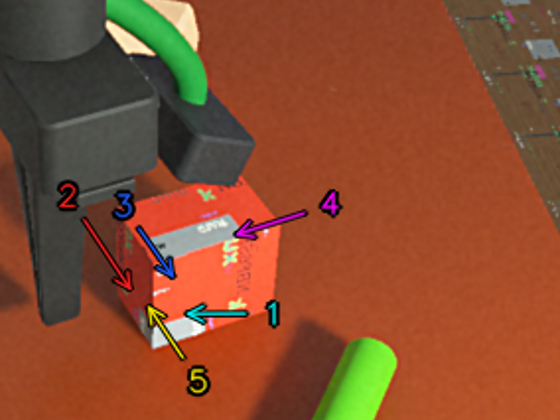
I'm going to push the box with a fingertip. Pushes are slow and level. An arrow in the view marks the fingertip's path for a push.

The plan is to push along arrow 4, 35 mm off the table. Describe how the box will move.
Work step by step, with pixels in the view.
The push goes from (304, 213) to (237, 234).
In the view, it goes mostly left.
The center of mass is at (195, 259). Projected to the push's height, it's at (196, 246).
The push's line passes through the center of mass.
Pushing left, through the center of mass, slides it with almost no turn.
Answer: It slides along with almost no turn.
